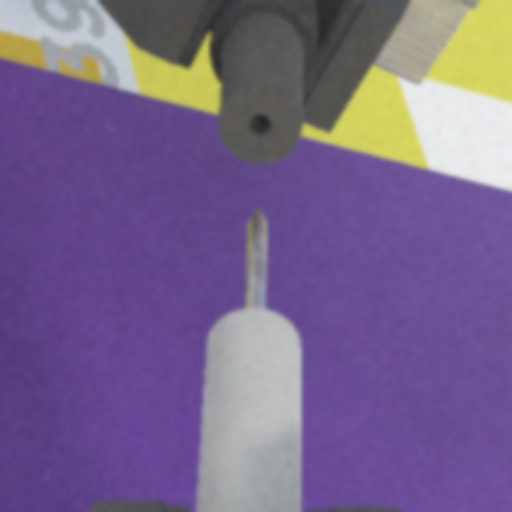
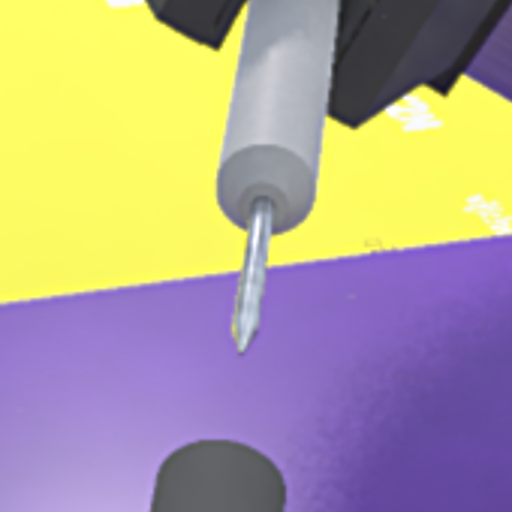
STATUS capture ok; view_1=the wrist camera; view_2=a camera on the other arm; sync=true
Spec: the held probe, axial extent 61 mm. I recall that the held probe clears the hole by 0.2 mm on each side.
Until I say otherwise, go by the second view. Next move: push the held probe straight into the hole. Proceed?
Yes. It's lined up and straight, so guide it straight in.
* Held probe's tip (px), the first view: [257, 208]
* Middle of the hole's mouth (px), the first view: [260, 124]
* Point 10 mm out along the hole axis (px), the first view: [258, 181]
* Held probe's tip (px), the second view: [241, 353]
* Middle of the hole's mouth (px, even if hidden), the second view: [220, 490]
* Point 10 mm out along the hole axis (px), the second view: [235, 392]
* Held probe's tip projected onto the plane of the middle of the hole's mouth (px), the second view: [220, 490]
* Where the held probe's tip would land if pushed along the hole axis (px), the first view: [260, 124]
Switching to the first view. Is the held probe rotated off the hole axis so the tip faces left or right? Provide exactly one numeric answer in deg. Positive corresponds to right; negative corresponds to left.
0
